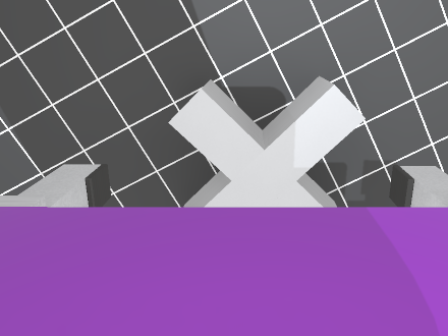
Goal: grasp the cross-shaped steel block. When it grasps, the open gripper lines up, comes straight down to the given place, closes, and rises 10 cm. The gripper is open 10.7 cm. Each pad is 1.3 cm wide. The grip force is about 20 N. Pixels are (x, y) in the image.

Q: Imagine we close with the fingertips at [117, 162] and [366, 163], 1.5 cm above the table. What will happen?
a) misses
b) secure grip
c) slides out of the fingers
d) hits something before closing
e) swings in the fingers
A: b
